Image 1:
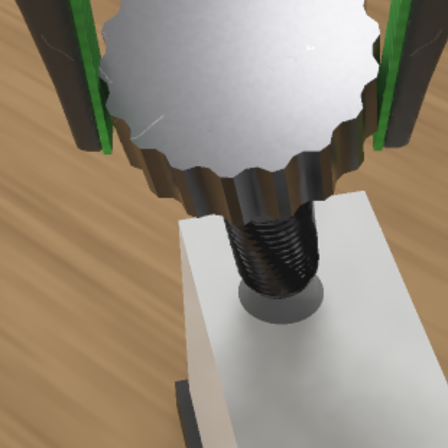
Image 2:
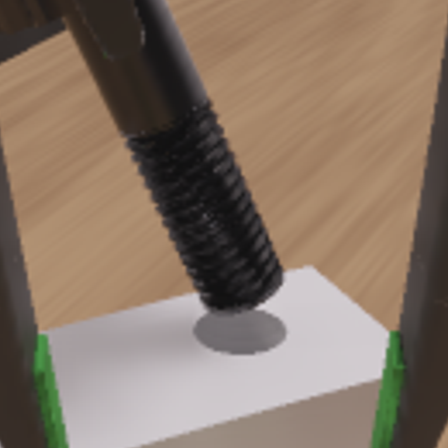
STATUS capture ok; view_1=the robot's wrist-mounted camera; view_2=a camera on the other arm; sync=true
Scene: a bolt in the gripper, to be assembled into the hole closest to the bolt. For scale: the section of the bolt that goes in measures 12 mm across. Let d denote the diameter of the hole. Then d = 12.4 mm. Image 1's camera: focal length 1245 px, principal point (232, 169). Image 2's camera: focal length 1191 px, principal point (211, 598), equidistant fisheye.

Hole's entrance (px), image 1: (281, 291)
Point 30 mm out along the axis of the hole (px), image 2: (243, 118)
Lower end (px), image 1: (278, 261)
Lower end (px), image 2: (244, 290)
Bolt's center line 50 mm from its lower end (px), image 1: (243, 83)
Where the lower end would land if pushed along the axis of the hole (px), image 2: (243, 328)
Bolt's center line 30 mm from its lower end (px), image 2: (152, 90)
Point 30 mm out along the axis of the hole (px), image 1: (283, 133)
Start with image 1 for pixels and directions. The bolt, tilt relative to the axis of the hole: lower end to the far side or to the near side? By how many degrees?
Far side, 22 deg
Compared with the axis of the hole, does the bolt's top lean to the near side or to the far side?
Near side
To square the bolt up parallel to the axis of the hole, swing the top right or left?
Right
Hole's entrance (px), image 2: (240, 330)
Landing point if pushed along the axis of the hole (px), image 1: (278, 288)
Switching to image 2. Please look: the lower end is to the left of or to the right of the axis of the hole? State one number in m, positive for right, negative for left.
+0.0004
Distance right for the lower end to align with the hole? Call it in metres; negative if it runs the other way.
-0.0004
